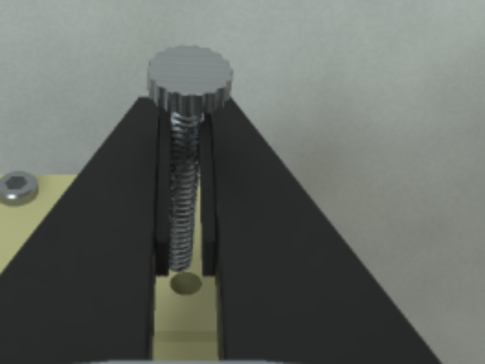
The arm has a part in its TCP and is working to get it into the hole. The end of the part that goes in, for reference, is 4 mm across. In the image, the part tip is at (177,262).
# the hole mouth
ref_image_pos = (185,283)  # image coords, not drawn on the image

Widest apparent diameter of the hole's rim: 32 px
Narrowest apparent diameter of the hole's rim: 23 px
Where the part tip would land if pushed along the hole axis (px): (177,294)

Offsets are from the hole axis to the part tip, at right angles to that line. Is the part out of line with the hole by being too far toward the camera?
Yes

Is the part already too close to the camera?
Yes

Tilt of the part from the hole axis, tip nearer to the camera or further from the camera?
Further
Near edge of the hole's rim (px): (185,295)
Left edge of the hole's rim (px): (169,283)
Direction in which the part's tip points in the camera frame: [-0.05, 0.81, 0.59]

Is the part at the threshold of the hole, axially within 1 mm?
No

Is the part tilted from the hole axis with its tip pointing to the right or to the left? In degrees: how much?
Left, 3 deg
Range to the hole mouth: 12.4 cm
